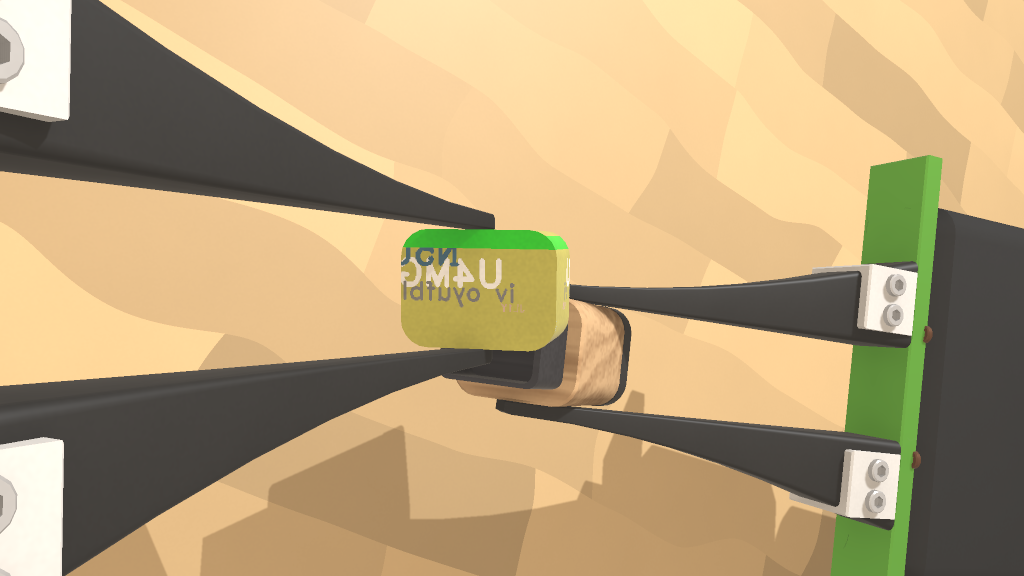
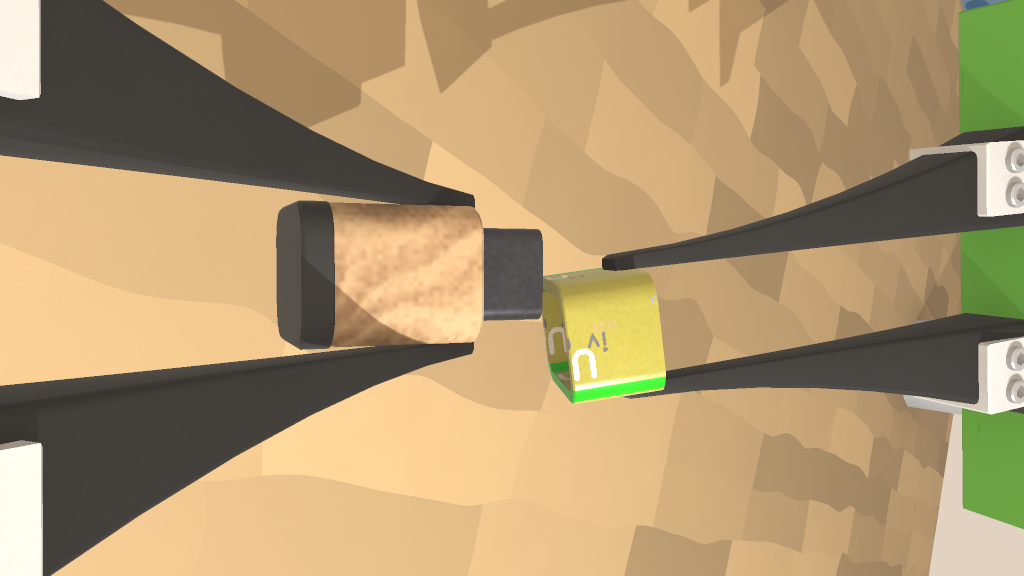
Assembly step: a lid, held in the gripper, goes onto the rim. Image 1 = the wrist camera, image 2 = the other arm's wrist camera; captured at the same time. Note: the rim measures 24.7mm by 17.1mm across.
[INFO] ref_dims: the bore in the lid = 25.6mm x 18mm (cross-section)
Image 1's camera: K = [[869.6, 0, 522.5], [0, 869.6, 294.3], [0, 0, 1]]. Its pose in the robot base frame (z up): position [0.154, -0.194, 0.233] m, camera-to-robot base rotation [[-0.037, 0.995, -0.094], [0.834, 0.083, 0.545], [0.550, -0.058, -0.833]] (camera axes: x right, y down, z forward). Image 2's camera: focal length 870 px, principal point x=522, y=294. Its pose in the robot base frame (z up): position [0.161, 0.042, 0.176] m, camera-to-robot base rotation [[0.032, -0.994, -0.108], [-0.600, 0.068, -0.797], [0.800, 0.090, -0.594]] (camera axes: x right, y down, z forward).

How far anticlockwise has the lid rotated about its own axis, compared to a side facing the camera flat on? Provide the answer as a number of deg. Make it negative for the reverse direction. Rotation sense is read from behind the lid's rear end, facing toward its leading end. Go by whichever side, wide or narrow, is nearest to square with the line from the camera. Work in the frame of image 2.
10
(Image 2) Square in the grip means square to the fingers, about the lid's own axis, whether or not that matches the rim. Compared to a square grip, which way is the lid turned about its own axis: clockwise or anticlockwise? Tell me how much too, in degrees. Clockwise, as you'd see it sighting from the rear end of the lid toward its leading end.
0°
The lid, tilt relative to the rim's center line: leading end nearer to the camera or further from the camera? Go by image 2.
Further
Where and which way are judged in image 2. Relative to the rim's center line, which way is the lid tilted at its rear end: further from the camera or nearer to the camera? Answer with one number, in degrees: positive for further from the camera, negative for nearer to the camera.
-16
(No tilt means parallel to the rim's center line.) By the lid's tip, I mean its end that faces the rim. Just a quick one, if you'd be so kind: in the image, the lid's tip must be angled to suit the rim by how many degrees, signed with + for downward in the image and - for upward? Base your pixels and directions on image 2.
-7°
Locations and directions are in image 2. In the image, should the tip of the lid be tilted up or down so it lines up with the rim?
up
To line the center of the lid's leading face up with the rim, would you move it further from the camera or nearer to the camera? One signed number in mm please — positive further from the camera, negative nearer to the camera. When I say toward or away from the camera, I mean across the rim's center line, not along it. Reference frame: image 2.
3.1
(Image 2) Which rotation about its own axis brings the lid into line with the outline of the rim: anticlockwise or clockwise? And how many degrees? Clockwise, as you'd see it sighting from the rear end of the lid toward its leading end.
3° clockwise
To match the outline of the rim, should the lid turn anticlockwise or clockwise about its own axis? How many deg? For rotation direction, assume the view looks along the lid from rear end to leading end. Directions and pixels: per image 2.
3° clockwise
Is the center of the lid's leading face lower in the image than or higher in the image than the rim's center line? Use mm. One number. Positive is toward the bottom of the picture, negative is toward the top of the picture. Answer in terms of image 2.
12.8
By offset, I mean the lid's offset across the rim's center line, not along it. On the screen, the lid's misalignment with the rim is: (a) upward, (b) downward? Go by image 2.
(b) downward
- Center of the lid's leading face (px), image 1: x=497, y=284
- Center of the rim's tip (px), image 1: x=490, y=344
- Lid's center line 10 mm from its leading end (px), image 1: x=486, y=287
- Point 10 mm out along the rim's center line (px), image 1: x=467, y=342
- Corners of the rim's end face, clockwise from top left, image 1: x=446, y=301, x=545, y=309, x=536, y=390, x=437, y=377
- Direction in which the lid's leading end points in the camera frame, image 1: [0.19, -0.06, 0.98]
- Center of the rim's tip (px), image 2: x=517, y=273
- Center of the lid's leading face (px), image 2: x=554, y=337
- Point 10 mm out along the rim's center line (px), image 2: x=562, y=273
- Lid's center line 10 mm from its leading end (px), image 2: x=603, y=329
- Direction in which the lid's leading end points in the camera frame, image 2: [-0.98, 0.14, -0.11]
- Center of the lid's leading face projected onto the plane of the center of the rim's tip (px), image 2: x=524, y=338
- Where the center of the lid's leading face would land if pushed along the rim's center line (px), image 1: x=511, y=288
